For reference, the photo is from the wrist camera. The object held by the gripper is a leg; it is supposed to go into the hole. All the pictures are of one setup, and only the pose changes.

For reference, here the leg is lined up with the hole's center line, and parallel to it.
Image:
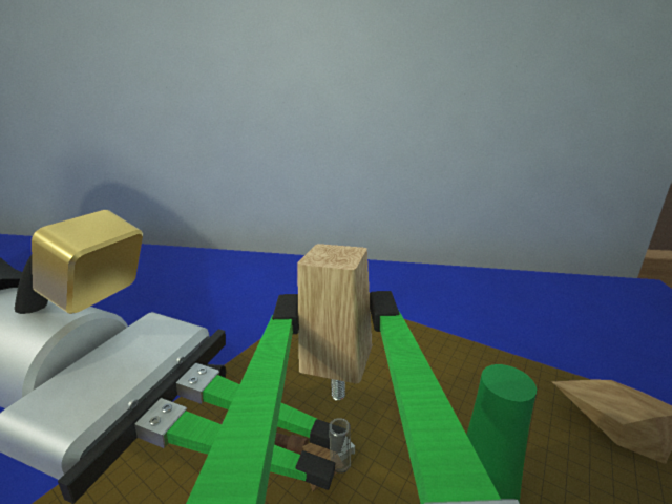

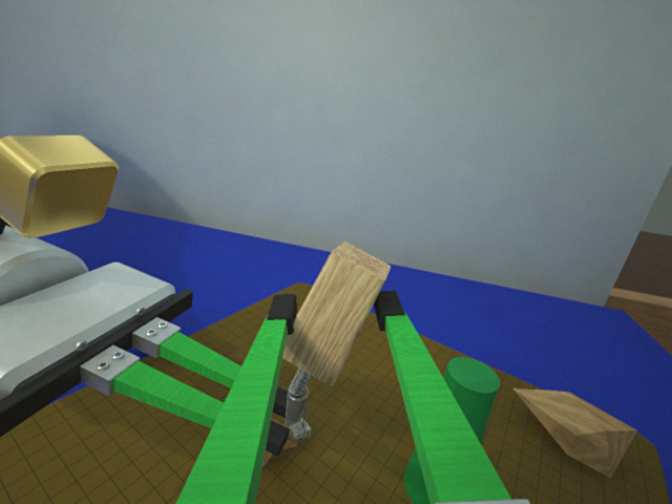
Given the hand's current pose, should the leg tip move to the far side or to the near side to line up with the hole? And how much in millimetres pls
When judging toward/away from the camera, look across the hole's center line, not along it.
far side, 3 mm

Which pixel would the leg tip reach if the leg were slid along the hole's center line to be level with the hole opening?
(294, 396)

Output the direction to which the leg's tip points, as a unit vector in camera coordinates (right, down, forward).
[-0.41, 0.86, 0.31]

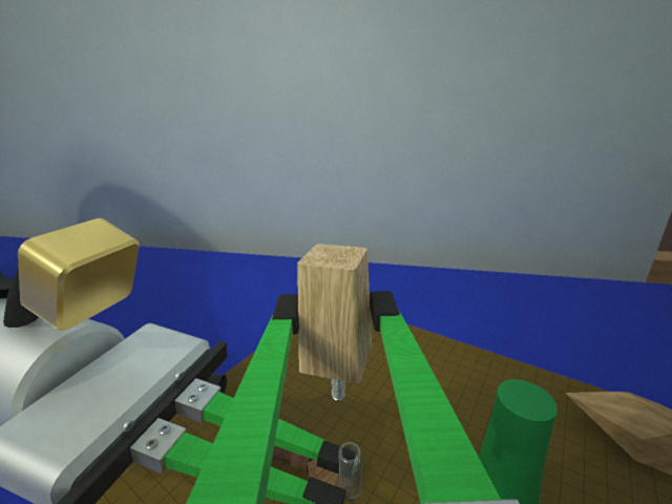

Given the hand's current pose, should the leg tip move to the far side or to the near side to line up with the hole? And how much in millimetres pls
near side, 12 mm

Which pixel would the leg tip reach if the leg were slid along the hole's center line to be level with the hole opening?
(339, 428)

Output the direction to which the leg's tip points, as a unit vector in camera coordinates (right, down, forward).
[0.03, 0.93, 0.37]

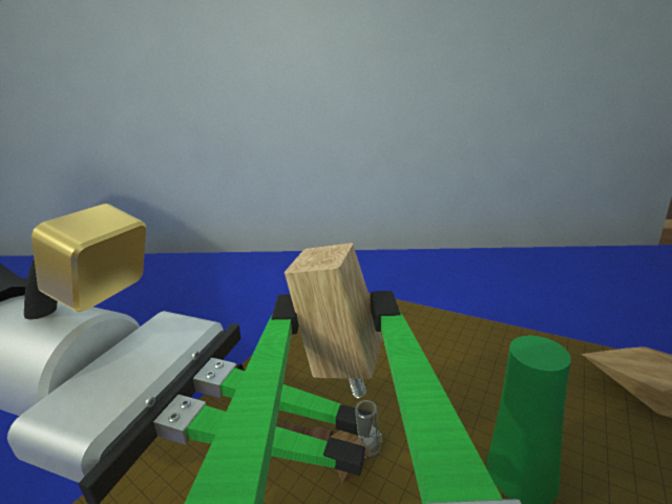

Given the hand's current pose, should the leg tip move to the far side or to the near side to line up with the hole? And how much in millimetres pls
near side, 3 mm

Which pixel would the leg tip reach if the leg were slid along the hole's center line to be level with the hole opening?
(360, 402)

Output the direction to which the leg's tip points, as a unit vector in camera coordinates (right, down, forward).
[0.24, 0.90, 0.37]

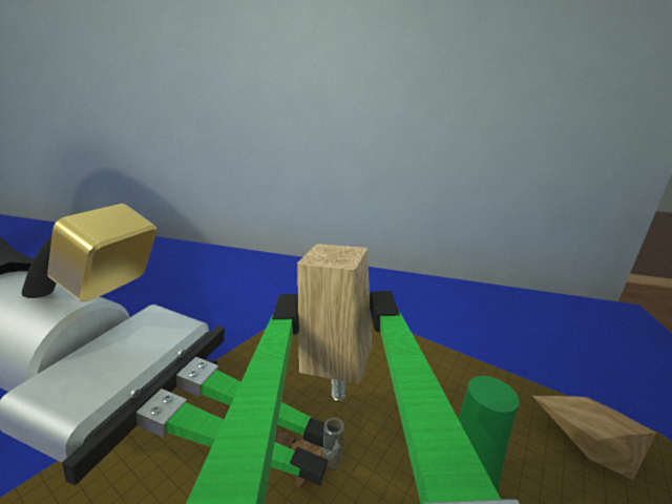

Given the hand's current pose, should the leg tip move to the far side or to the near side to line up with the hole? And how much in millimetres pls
far side, 7 mm

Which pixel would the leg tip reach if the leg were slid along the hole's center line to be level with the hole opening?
(335, 437)

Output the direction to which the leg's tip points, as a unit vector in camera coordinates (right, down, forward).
[0.03, 0.93, 0.37]

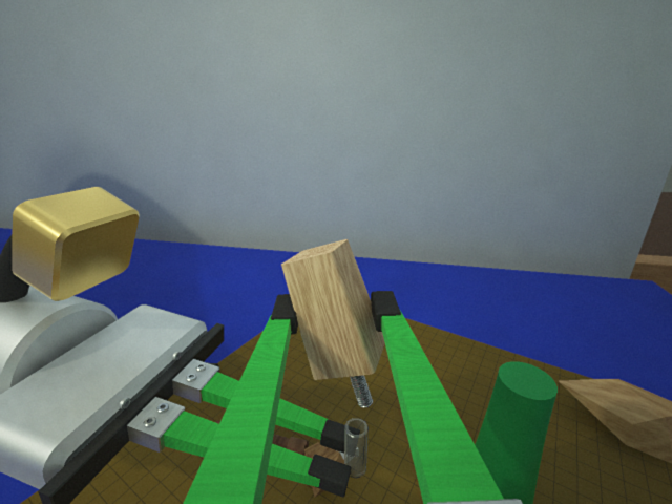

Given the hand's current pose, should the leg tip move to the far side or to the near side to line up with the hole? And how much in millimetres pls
near side, 2 mm

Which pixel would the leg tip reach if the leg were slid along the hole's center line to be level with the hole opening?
(365, 424)

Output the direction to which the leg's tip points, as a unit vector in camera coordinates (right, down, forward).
[0.30, 0.94, 0.16]

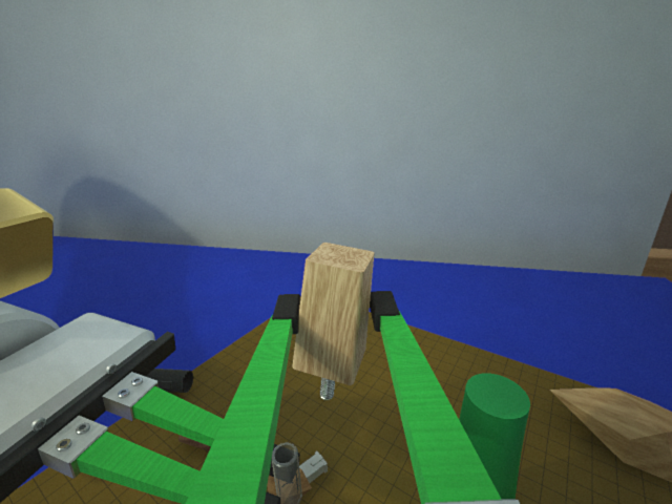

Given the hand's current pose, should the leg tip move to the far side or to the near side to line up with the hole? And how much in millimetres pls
near side, 23 mm

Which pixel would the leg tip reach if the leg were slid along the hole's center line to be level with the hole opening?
(327, 399)

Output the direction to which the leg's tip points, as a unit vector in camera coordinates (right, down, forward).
[-0.09, 0.92, 0.37]

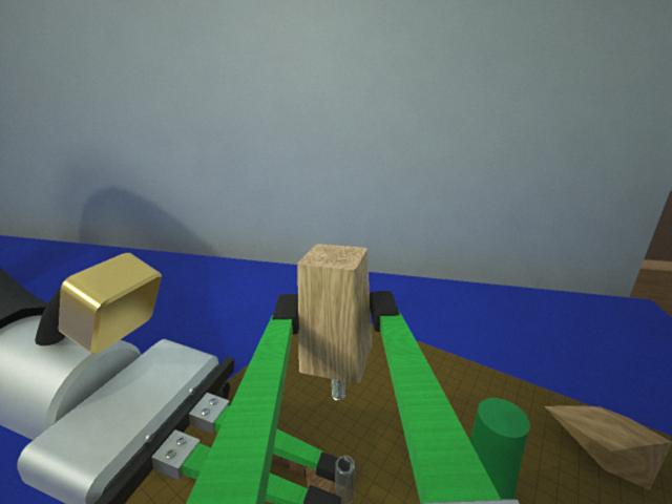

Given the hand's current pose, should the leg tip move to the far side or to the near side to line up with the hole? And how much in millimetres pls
far side, 1 mm

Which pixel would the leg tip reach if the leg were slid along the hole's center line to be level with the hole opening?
(338, 465)

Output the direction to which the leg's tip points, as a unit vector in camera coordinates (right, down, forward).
[0.03, 0.93, 0.37]
